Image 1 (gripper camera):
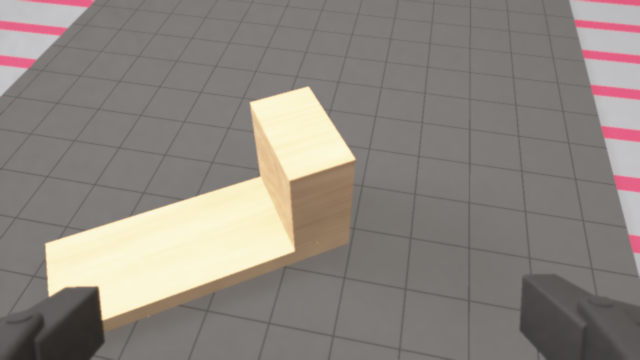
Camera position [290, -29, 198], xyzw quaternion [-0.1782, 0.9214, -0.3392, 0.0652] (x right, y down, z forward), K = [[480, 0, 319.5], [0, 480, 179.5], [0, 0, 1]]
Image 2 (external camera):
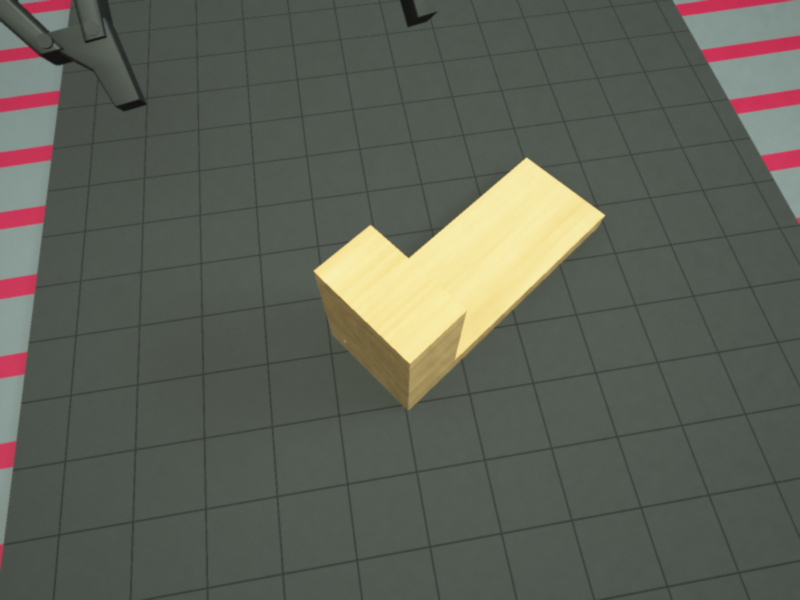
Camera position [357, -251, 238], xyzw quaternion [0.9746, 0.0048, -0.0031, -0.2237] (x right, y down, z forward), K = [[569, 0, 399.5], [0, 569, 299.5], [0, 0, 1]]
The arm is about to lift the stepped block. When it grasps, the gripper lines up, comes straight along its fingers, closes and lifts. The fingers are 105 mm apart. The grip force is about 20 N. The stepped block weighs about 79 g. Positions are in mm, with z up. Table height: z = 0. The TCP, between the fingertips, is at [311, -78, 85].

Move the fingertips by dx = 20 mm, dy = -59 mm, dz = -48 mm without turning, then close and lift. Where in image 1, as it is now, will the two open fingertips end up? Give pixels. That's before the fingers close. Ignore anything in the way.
[195, 223] and [452, 216]

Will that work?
No.

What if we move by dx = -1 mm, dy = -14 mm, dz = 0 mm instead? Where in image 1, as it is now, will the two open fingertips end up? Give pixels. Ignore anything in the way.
[141, 270] and [532, 260]

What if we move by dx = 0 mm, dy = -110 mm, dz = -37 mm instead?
[290, 134] and [524, 129]

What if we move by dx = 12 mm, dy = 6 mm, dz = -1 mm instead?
[49, 321] and [467, 309]

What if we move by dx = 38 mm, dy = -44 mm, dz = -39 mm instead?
[130, 223] and [403, 217]

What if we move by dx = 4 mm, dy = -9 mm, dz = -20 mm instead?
[134, 311] and [488, 302]

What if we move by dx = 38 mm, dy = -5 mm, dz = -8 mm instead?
[14, 264] and [379, 255]

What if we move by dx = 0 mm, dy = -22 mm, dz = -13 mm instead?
[164, 268] and [516, 259]
